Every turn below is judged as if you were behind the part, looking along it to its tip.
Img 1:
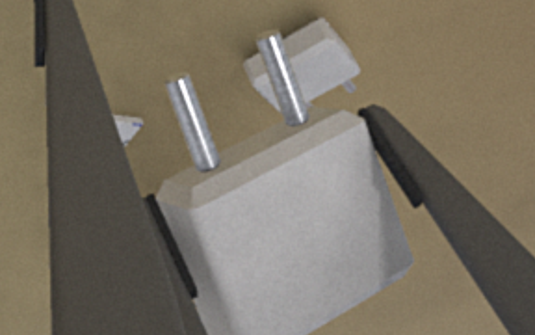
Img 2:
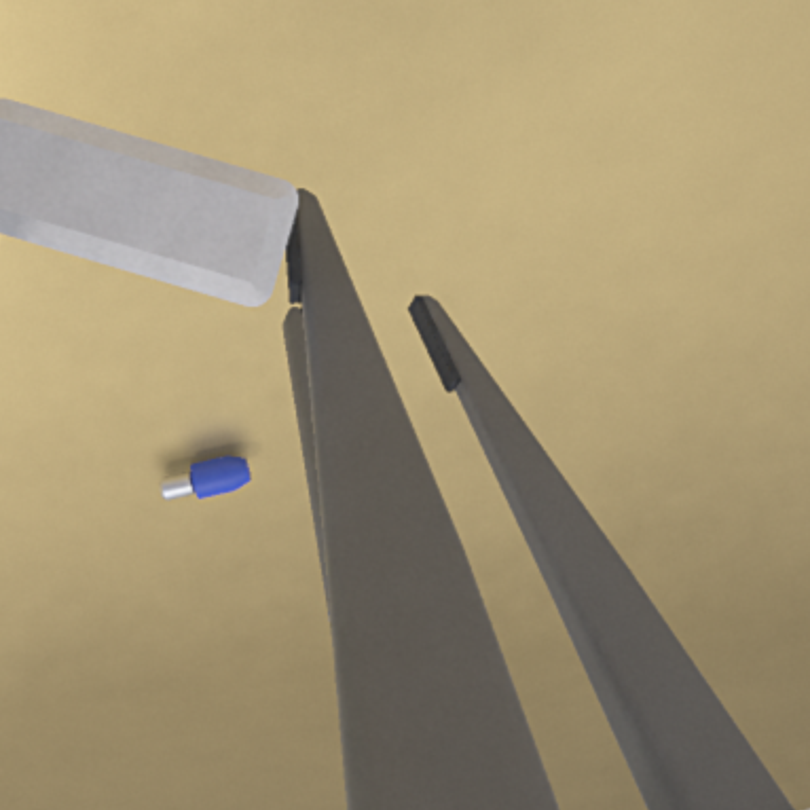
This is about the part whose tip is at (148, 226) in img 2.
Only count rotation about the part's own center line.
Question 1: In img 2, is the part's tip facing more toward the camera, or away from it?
away

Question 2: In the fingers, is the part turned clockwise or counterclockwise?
clockwise

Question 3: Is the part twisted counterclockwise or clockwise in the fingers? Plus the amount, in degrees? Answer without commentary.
17° clockwise
